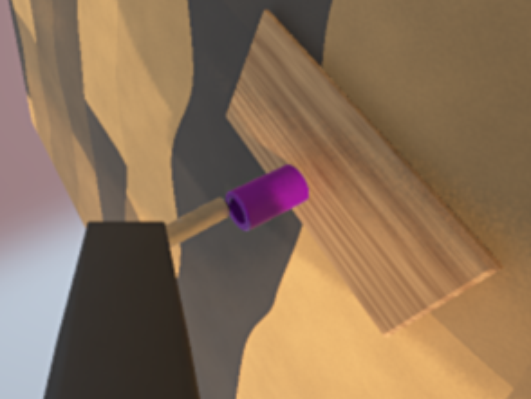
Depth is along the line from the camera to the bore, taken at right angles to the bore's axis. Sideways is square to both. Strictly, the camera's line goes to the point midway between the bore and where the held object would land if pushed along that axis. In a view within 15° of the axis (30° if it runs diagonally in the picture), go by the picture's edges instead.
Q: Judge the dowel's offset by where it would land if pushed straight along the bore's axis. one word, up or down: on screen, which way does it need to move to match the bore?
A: down
